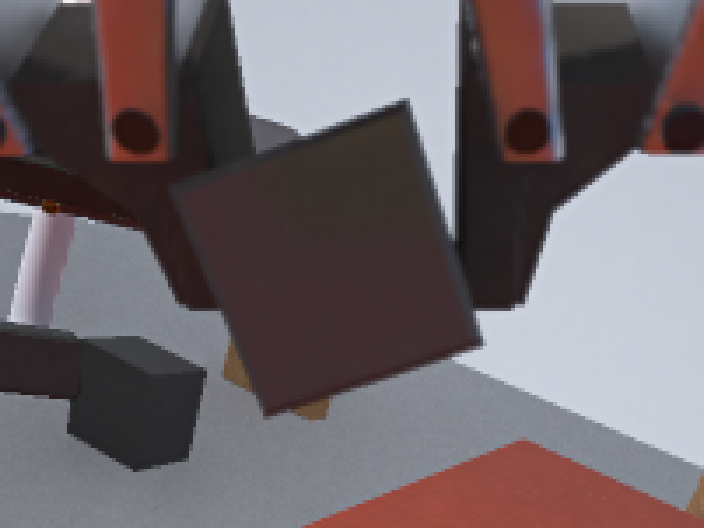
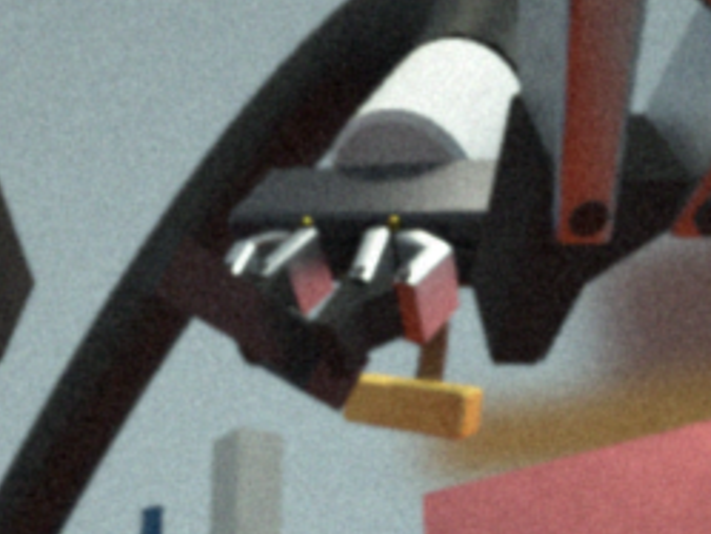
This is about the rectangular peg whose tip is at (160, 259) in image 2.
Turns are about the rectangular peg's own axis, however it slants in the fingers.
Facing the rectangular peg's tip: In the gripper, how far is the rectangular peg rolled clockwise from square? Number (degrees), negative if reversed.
+19
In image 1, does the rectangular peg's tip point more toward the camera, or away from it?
Away
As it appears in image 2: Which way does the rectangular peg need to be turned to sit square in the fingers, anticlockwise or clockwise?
Anticlockwise
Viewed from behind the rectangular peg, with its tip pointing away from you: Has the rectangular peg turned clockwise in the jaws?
No
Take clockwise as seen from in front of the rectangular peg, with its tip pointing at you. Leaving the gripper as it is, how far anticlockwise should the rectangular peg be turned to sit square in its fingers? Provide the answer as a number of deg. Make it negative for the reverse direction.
+19
